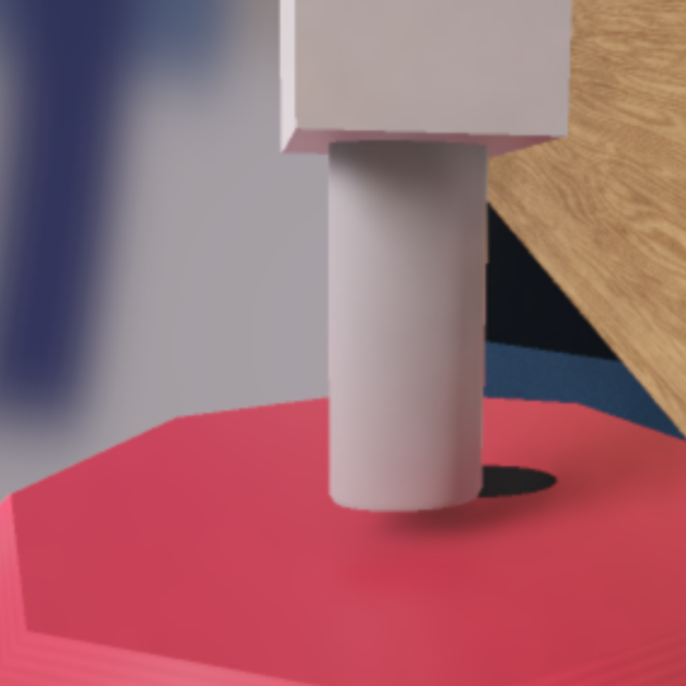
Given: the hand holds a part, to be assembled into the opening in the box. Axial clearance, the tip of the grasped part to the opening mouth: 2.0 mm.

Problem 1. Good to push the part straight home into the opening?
Not yet. Swing the part's rear end 3 deg toward the viewer, pivoting on its tip. Turn it 7 deg clockwise, as seen from its rear end. Move the part 4.2 mm to the right and 7.9 mm away from the viewer. Then guide it straight in.

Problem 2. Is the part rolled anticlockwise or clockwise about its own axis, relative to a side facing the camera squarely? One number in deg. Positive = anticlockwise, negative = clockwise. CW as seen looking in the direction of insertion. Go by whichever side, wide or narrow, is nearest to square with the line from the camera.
12

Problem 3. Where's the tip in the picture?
(406, 496)

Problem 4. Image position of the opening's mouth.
(484, 480)

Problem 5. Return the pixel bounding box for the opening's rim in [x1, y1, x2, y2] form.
[411, 465, 557, 497]

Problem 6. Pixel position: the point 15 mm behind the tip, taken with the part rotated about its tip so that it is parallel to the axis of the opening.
(402, 192)

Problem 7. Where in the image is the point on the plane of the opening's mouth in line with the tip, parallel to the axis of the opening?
(406, 534)

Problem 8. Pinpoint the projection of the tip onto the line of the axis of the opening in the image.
(484, 448)
